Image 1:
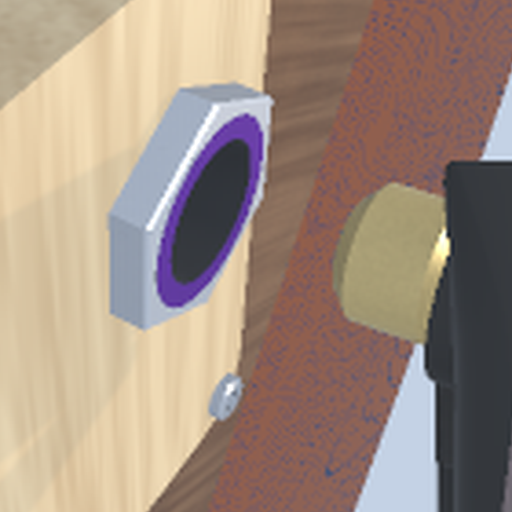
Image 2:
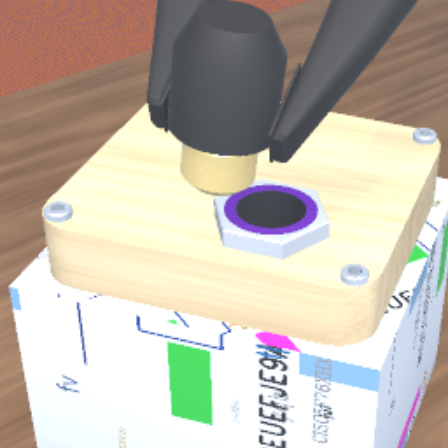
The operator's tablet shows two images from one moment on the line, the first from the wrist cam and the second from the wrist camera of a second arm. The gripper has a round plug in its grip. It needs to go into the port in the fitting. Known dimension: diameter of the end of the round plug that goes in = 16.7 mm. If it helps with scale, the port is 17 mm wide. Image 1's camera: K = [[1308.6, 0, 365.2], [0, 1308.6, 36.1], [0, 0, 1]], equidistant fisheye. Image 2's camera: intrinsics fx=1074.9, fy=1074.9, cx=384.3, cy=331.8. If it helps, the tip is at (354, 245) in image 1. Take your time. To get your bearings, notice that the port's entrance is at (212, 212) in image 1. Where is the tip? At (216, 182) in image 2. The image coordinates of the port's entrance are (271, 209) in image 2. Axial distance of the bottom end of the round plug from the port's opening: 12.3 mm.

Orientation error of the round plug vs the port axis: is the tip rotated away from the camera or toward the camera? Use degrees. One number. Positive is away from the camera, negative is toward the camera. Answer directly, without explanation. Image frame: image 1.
+5.2
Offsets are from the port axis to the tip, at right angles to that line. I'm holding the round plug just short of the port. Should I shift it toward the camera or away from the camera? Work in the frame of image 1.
I should shift it toward the camera.
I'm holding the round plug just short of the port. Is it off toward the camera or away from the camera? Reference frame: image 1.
It's off away from the camera.
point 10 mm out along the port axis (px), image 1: (294, 247)
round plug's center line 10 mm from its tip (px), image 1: (434, 271)
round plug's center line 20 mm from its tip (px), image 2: (225, 103)
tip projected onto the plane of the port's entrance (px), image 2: (218, 227)
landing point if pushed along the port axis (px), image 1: (261, 206)
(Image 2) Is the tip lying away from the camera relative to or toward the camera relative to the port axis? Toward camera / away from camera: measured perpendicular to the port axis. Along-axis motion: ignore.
toward
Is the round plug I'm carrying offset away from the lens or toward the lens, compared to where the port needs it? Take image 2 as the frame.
It's offset toward the lens.
